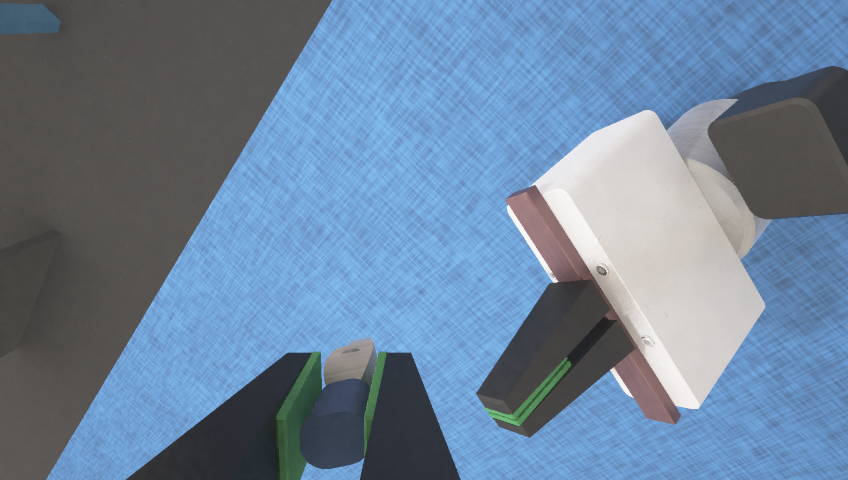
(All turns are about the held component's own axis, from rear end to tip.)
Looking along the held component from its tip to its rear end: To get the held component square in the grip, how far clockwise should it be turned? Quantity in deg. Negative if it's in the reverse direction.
-13
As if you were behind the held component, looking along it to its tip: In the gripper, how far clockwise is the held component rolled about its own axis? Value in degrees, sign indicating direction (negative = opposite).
-13
